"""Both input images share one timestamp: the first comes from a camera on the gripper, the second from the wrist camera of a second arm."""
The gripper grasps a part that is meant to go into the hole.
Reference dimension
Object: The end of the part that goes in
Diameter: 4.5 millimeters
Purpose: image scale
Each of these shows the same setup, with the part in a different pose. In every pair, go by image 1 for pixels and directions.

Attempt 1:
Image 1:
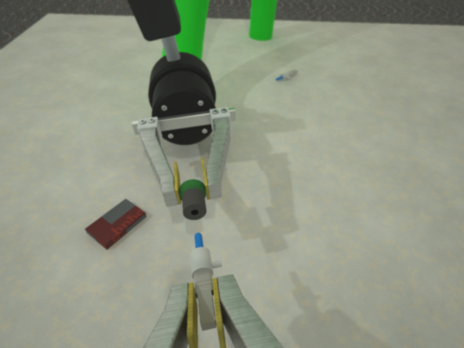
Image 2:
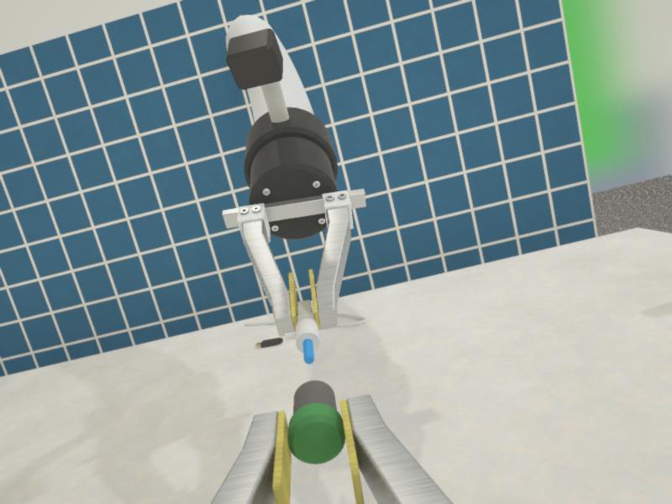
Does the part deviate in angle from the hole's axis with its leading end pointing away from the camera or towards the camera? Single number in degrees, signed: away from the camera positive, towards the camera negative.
4
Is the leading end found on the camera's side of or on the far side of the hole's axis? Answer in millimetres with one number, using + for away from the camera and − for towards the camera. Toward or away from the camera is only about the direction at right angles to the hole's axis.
-3.9
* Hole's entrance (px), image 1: x=194, y=212
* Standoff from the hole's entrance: 21.5 mm

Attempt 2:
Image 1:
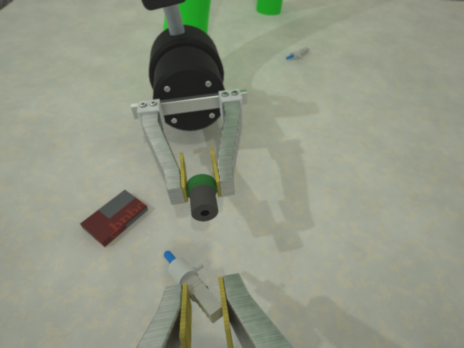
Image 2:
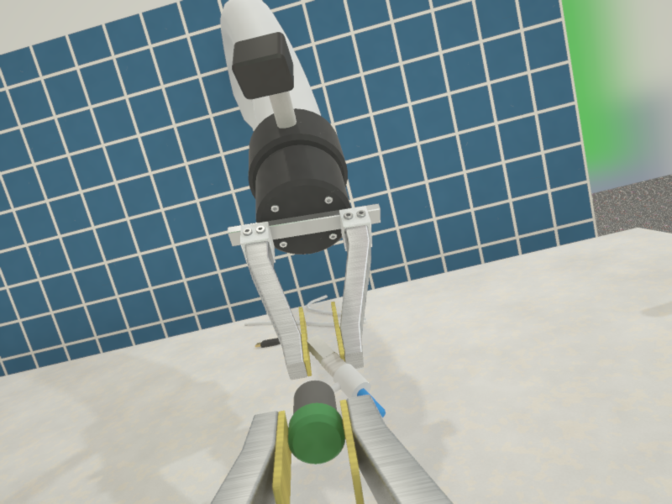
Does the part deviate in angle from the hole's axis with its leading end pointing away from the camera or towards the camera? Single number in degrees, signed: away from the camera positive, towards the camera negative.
22
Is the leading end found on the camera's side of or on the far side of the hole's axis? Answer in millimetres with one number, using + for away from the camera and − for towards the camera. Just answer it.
21.6
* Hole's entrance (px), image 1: x=204, y=213
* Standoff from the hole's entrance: 9.0 mm

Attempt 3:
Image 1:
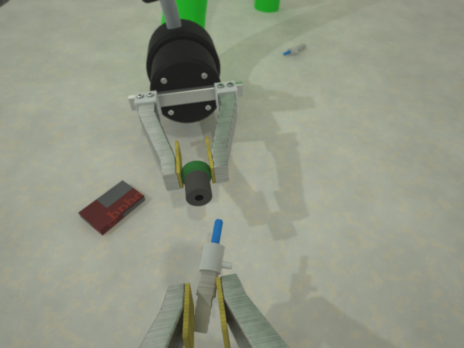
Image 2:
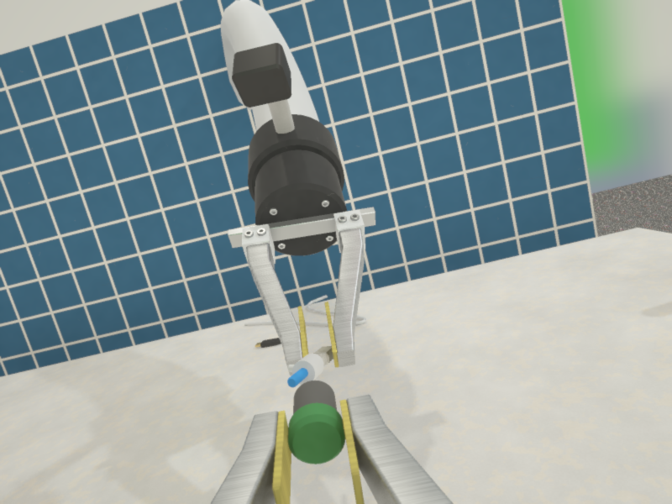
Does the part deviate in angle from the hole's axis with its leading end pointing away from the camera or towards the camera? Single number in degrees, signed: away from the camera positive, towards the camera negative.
-17
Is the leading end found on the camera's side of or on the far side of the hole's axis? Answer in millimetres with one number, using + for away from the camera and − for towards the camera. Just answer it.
1.8
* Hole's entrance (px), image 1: x=199, y=197
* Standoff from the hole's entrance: 16.5 mm

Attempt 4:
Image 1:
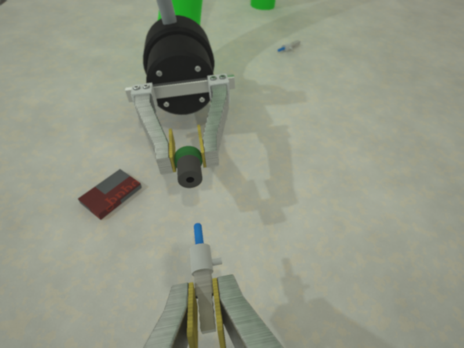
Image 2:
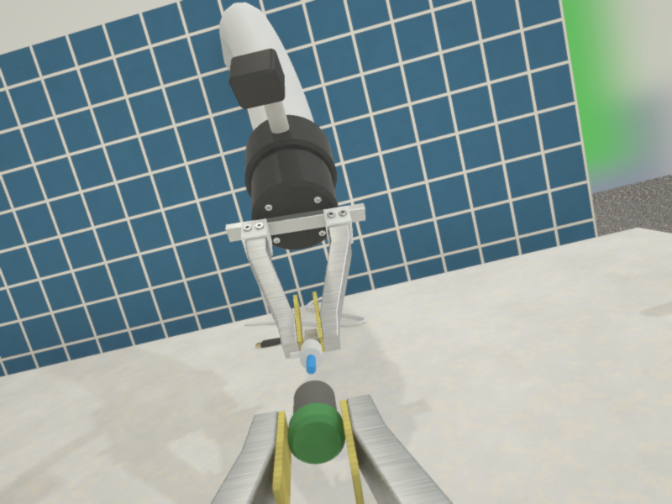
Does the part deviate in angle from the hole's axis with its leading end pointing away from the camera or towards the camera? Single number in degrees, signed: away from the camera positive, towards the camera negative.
-8
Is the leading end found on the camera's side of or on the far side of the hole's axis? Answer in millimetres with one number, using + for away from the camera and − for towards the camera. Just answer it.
5.5
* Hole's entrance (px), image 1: x=190, y=179
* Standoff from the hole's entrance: 30.1 mm

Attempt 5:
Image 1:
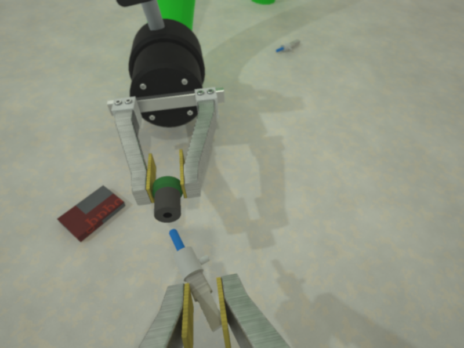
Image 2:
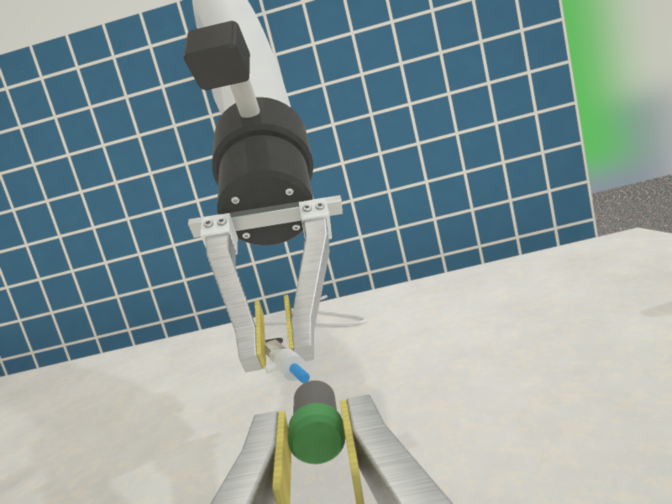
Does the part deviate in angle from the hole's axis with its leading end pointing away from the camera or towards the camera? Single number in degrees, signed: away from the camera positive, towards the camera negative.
-4
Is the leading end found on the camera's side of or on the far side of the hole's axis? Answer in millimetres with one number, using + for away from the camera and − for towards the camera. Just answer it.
-2.1
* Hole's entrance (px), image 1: x=167, y=215
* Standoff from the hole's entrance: 11.9 mm
